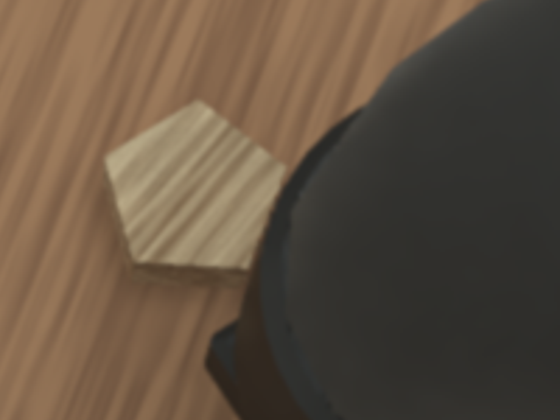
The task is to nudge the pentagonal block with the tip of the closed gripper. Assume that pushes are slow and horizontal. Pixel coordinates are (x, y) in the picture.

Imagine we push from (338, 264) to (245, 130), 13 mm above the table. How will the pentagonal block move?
It slides, and turns counterclockwise by about 40° (seen from above).

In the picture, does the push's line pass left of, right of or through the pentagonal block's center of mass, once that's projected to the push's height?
Right of it

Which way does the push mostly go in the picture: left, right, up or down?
up
